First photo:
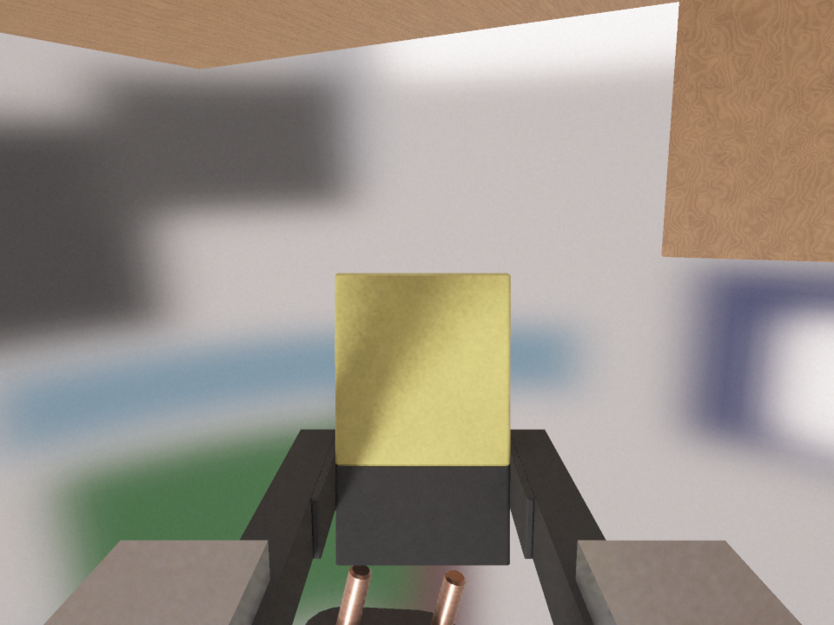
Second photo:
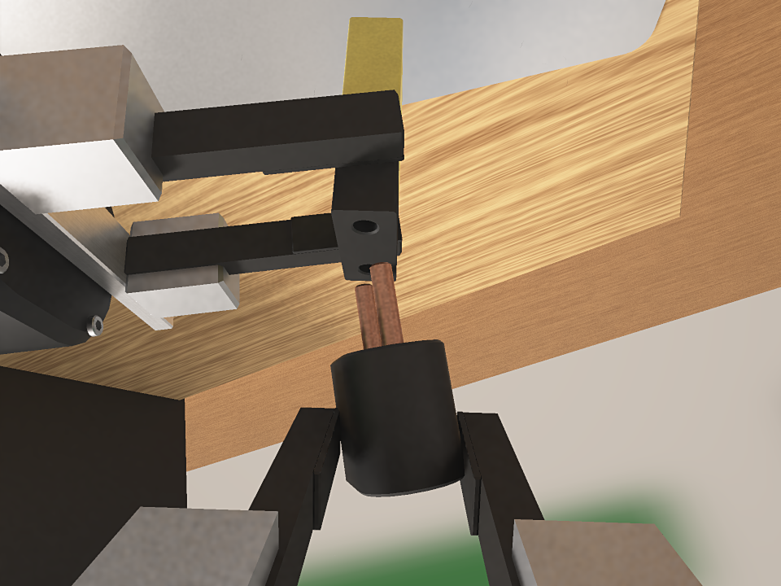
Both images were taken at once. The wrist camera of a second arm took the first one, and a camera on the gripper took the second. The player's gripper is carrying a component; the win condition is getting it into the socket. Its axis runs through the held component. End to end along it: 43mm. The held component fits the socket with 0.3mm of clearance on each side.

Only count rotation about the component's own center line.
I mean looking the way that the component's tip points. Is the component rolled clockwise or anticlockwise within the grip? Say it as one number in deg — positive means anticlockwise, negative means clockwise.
-14.2

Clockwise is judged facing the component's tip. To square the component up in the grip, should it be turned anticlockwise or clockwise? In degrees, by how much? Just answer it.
clockwise, 14.2°

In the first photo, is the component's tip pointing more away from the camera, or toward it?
toward

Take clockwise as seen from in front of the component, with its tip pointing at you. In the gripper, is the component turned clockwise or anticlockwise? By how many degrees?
anticlockwise, 14.2°
